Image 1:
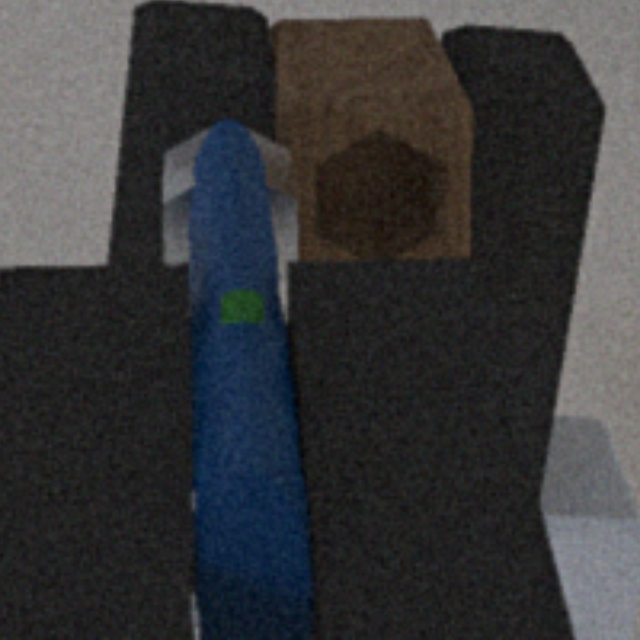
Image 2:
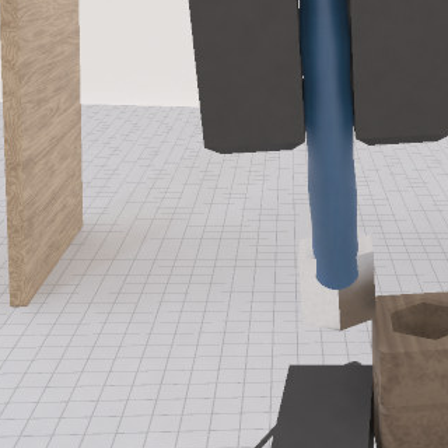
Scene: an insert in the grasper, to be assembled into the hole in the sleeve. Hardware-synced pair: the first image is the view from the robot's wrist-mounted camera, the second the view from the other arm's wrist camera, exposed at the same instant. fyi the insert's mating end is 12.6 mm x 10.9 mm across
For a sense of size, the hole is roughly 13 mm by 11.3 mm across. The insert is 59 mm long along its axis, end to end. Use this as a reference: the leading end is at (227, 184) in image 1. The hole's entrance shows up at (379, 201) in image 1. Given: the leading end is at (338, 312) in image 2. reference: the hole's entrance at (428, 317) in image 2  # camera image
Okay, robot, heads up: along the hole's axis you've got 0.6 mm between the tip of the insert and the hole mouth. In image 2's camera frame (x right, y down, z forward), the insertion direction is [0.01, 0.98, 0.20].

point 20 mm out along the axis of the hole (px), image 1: (411, 308)
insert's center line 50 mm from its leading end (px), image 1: (248, 518)
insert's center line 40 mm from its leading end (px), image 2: (325, 51)
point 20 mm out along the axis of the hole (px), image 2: (428, 190)
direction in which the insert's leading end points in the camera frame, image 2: [0.03, 0.98, 0.20]
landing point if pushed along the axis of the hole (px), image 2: (338, 316)
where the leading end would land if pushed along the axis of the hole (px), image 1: (226, 181)

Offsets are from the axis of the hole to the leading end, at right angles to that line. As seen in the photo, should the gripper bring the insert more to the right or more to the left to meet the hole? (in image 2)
It should bring it more to the right.

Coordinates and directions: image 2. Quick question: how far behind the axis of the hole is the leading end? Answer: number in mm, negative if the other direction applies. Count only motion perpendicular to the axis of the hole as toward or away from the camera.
1.2

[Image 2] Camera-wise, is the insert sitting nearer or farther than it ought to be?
farther
